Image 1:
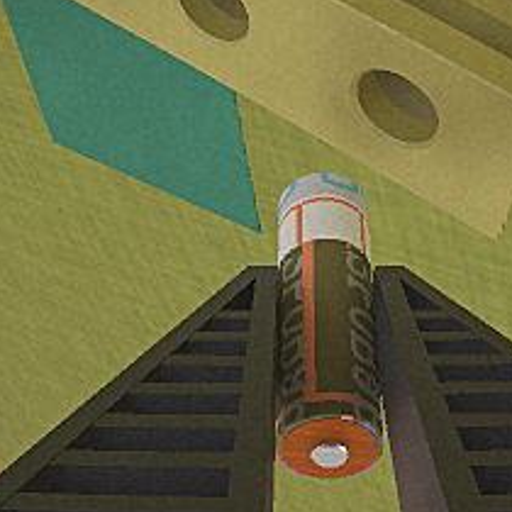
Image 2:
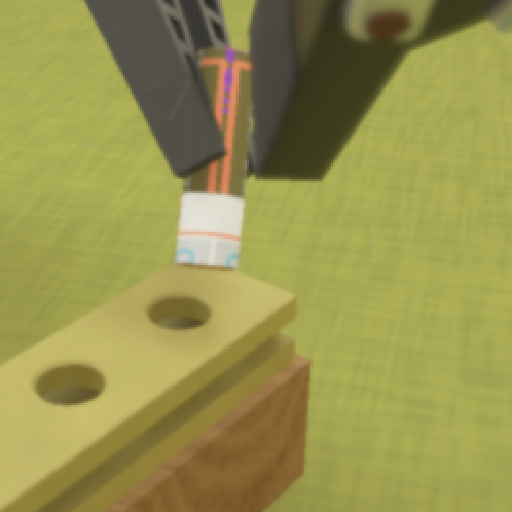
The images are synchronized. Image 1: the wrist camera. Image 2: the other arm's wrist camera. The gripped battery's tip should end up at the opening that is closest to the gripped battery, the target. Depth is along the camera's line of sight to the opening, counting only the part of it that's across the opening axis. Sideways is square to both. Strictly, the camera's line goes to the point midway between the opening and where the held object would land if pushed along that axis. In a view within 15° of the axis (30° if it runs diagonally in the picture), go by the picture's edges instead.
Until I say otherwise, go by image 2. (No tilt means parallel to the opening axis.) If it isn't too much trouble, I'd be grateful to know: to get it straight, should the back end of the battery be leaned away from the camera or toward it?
Toward

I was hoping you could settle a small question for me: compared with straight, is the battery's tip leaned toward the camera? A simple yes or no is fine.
Yes

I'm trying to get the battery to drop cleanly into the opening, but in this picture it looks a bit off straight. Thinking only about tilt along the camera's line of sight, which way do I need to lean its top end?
Toward the camera

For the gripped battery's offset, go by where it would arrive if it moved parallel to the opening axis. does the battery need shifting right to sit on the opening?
no

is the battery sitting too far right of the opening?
yes

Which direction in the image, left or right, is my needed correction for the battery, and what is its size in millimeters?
Left, 6 mm

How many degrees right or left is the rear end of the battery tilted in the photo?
6° right.

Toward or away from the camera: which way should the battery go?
Away from the camera

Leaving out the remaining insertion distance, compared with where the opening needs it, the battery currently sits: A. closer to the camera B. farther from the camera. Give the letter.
A
